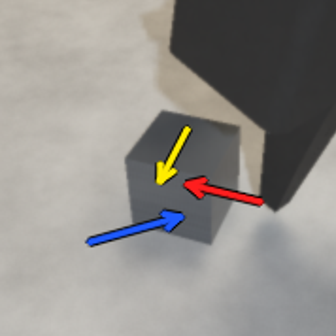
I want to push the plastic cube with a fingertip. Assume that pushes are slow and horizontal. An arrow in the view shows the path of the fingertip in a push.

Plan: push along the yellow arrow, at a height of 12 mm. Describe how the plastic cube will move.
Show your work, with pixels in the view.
The push goes from (187, 129) to (160, 180).
In the view, it goes mostly down.
The center of mass is at (185, 175). Projected to the push's height, it's at (186, 190).
The push's line passes left of the center of mass.
Pushing down, left of the center of mass, turns it counterclockwise.
Answer: It slides, and turns counterclockwise by about 30° (seen from above).
